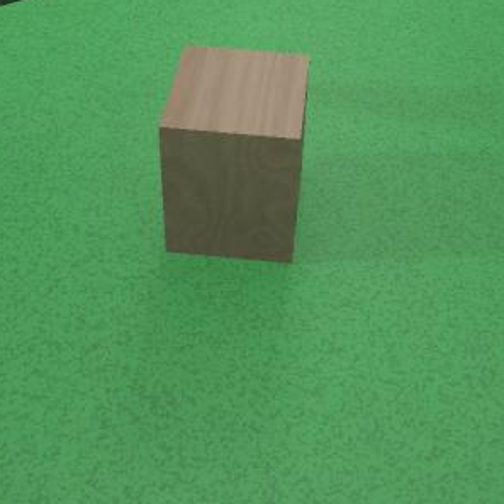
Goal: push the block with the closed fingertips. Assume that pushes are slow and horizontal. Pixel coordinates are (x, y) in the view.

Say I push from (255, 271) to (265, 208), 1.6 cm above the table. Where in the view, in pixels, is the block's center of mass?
(237, 153)

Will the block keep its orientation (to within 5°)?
No.
